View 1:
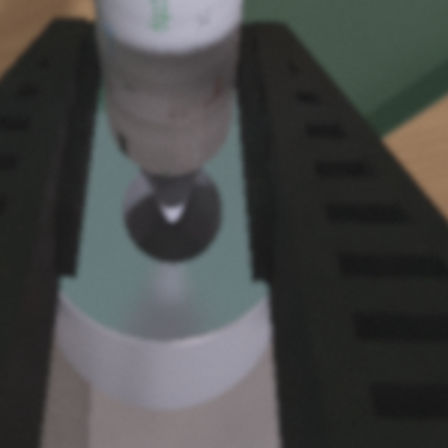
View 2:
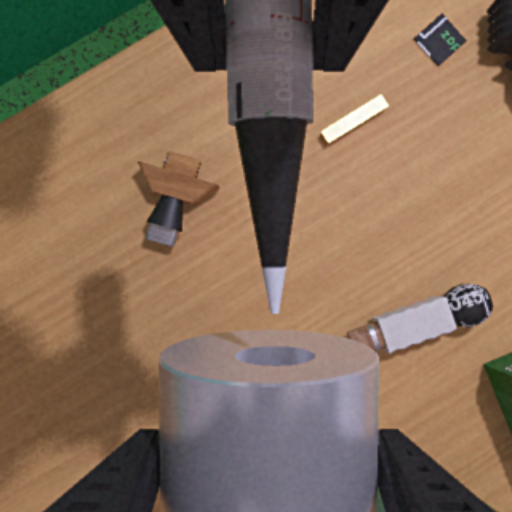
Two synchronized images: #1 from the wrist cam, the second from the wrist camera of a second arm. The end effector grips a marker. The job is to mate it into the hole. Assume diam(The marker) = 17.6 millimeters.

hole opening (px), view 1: x=172, y=209
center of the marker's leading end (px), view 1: x=172, y=214
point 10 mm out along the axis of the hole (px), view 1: x=173, y=185
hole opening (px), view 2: x=275, y=355
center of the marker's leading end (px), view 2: x=274, y=312
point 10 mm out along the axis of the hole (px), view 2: x=275, y=311
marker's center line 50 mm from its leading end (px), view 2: x=269, y=72
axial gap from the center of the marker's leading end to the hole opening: 10.5 mm
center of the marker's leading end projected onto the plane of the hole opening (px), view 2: x=274, y=361
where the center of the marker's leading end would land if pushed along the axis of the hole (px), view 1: x=171, y=239
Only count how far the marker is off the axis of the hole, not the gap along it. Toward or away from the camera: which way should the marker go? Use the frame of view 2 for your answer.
Away from the camera
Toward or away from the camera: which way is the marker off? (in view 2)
Toward the camera
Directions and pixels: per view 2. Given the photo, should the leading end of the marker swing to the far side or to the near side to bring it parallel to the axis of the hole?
near side
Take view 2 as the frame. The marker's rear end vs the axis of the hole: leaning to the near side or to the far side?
near side
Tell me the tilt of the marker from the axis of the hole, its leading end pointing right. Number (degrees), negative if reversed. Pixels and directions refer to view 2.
1
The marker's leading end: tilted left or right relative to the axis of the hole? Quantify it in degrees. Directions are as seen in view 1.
right, 1 deg
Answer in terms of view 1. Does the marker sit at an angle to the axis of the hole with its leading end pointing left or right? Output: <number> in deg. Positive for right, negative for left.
1
